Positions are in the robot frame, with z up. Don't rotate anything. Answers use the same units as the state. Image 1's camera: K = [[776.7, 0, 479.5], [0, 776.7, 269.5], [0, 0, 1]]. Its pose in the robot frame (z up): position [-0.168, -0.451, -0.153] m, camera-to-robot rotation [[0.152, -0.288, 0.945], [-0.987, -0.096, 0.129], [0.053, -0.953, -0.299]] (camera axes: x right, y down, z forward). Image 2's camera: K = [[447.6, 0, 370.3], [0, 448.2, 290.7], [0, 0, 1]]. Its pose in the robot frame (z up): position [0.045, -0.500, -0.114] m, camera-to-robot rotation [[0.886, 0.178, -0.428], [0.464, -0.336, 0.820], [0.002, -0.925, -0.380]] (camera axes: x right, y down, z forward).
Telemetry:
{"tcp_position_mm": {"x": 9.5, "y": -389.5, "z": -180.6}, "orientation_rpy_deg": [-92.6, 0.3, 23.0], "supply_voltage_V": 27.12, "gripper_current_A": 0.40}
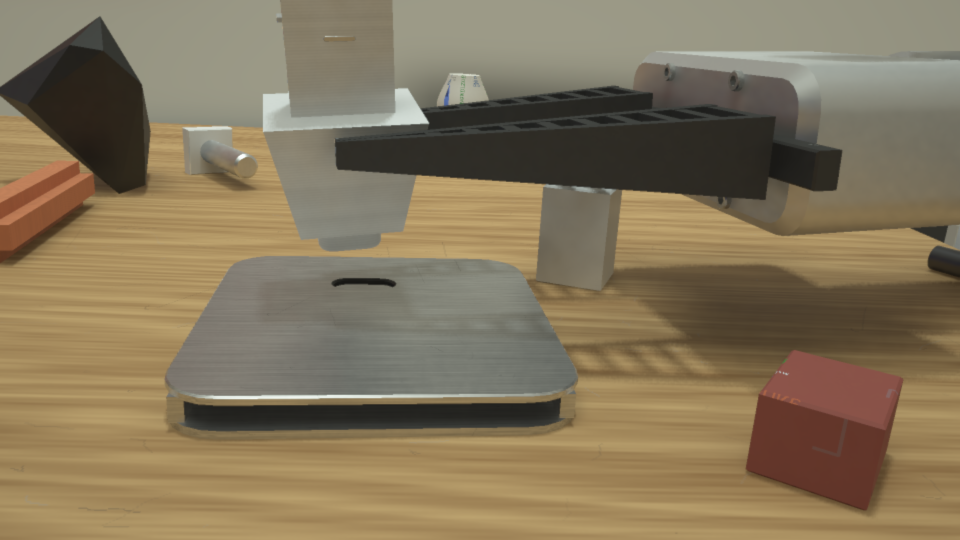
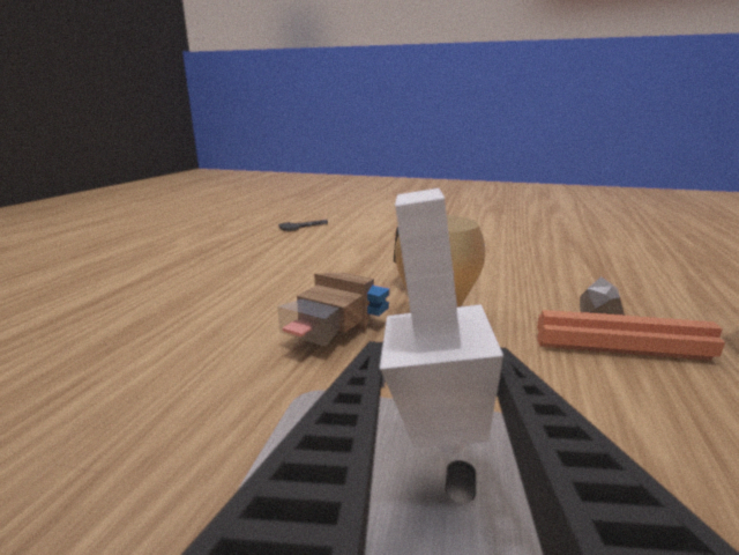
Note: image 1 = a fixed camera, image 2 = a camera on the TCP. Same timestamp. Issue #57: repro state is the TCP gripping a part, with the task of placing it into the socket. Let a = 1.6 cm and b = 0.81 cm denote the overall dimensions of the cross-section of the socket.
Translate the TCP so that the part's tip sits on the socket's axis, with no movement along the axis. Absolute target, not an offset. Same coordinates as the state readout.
{"x": 14.5, "y": -391.7, "z": -180.6}
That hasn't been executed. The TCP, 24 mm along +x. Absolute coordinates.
{"x": 33.5, "y": -389.5, "z": -180.6}
